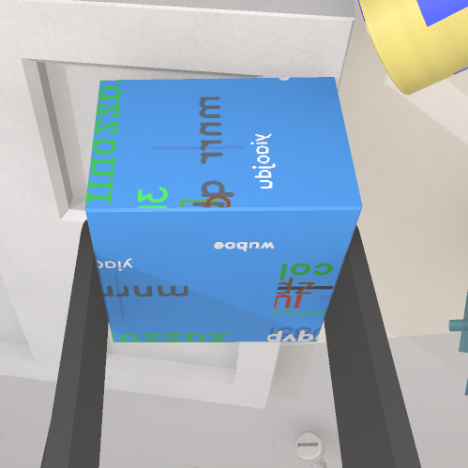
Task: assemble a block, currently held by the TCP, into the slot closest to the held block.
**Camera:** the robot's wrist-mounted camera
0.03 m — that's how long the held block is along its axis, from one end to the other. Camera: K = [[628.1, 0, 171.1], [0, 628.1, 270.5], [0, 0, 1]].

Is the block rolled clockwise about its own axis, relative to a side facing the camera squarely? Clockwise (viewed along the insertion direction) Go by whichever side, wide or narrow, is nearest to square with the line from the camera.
yes
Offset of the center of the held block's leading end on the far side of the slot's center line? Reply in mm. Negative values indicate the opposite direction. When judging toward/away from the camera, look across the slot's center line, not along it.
-6.8
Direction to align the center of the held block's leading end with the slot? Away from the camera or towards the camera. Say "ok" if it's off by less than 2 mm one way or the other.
away
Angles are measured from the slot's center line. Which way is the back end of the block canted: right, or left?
It's canted right.
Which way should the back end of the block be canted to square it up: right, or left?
It should be canted left.
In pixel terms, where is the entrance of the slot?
(146, 159)
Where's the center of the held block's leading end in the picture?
(213, 161)
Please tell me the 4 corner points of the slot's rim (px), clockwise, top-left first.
(33, 68), (252, 84), (238, 232), (67, 215)
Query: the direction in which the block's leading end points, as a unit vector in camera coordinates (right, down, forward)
[0.01, -0.82, 0.57]
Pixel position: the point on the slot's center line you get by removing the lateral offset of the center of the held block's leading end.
(143, 170)
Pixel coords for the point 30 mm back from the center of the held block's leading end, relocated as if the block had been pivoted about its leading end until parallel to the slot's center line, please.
(193, 280)
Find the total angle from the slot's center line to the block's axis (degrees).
8.3 degrees
